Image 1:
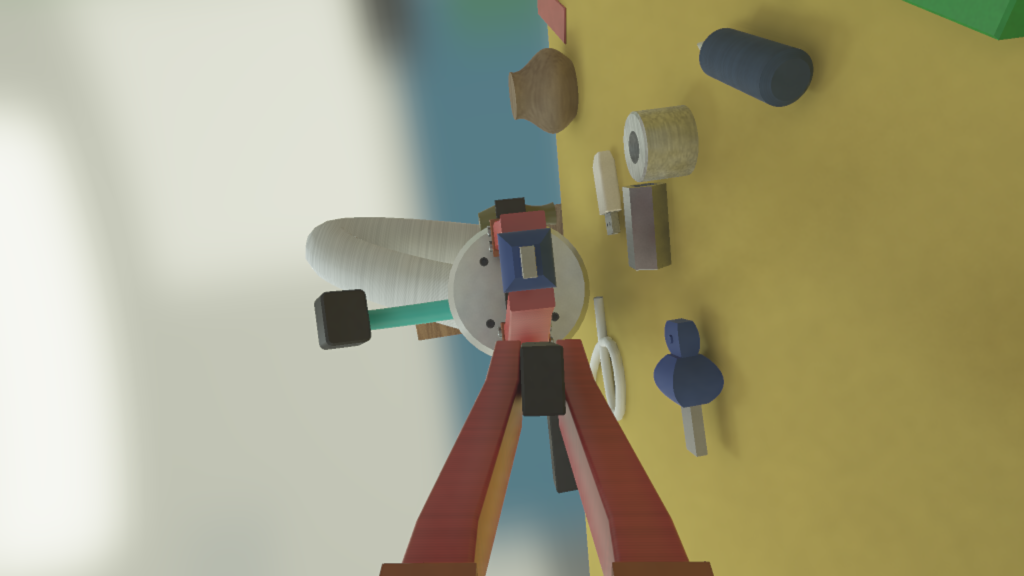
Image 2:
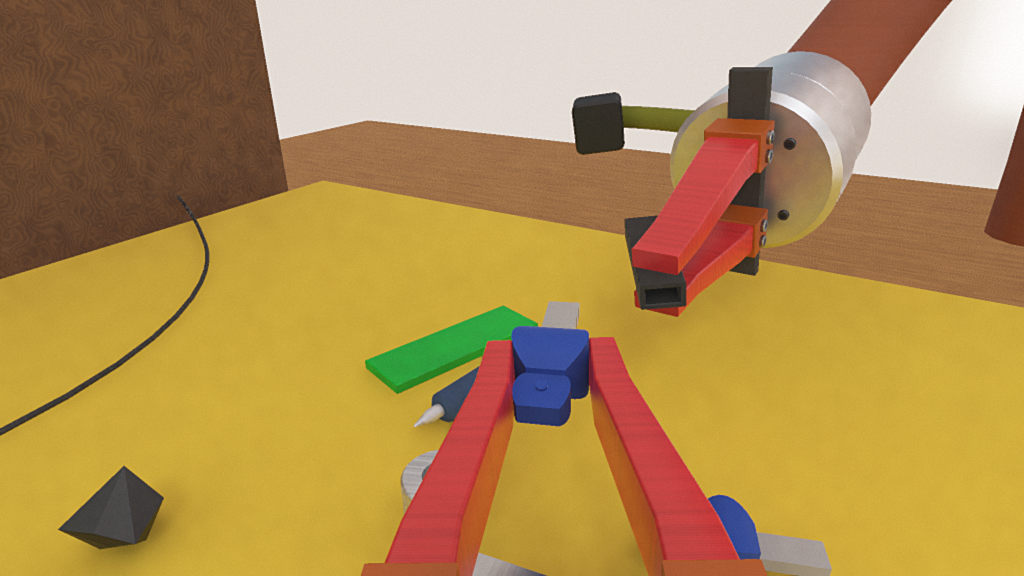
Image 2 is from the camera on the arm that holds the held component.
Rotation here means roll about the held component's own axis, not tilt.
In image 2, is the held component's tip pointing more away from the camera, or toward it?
away
